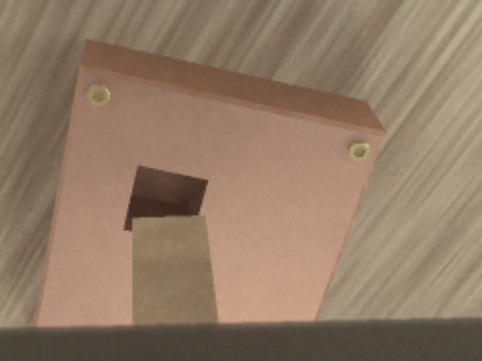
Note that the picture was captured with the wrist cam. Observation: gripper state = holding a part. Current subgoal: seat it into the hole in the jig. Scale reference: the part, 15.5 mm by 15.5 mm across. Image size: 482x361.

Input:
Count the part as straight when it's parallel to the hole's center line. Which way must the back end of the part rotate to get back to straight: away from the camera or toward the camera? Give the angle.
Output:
Toward the camera, 6.1°
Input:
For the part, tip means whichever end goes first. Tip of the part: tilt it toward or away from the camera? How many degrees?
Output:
Away, 6.1°
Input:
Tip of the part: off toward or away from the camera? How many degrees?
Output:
Toward, 6.1°
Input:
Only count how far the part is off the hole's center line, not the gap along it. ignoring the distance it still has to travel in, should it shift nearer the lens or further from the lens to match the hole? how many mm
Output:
further from the lens, 4.2 mm
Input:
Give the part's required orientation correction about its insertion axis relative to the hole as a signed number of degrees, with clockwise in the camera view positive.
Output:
14.4°
